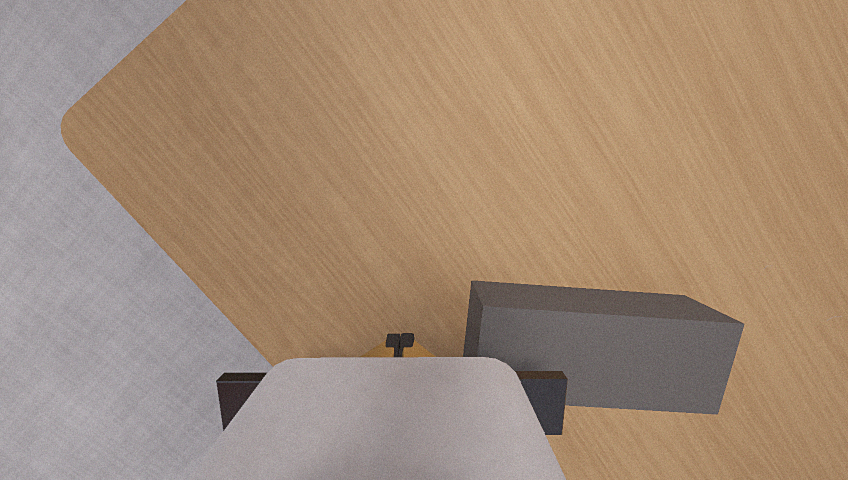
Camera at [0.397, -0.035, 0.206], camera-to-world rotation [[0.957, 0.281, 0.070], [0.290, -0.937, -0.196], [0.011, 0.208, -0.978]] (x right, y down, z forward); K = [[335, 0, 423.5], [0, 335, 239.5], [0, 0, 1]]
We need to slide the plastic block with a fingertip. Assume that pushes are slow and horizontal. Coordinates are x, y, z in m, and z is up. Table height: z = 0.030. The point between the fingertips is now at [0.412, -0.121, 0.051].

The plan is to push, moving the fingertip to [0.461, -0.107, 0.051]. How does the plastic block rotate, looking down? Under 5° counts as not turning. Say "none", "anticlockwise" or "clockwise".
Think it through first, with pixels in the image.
The push goes from [400, 342] to [501, 344].
In the image, it goes mostly right.
The center of mass is at [586, 343]. Projected to the push's height, it's at [589, 346].
The push's line passes through the center of mass.
Pushing right, through the center of mass, slides it with almost no turn.
Answer: none

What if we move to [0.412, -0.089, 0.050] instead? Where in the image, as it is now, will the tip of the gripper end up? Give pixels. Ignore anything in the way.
[419, 285]

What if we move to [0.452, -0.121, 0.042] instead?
[473, 354]
